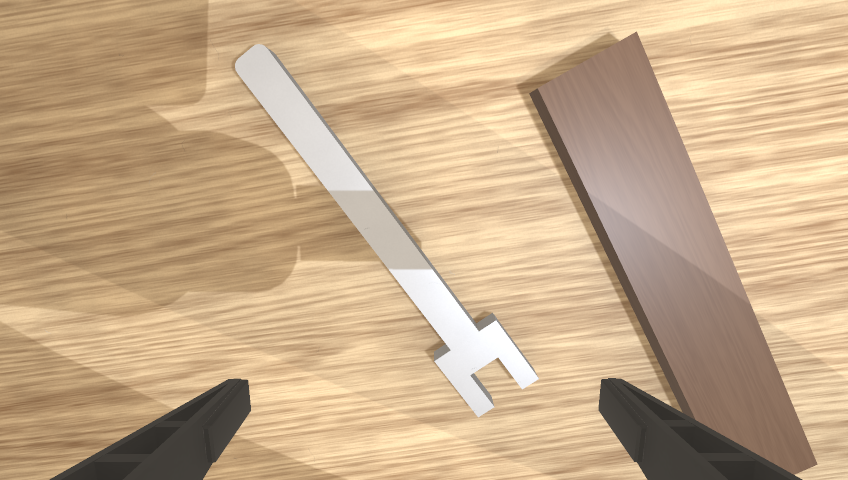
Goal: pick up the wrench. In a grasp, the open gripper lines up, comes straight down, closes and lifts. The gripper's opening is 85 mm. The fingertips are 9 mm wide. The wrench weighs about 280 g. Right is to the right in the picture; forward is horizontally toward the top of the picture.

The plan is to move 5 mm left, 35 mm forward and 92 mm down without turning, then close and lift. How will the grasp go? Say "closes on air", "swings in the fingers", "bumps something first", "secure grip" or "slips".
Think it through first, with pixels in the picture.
Open fingertips: (318, 206) and (506, 206)
Their height above the table: 7 mm
Way in: clear.
The fingers overlap it by 3 mm from their tips.
Width at the pads: 21 mm
Once gripped, the pads press on it about 20° from head-on.
Weight: about 280 g
Center of mass: (401, 253), 27 mm horizontally from the middle of where it's gripped
That's more twist than the pads can resist.
Answer: swings in the fingers

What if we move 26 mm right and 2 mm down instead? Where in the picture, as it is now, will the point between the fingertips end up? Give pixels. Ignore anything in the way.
(529, 389)

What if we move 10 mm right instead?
(467, 394)

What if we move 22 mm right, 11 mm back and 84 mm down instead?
(472, 308)

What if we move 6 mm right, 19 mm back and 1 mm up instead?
(447, 467)
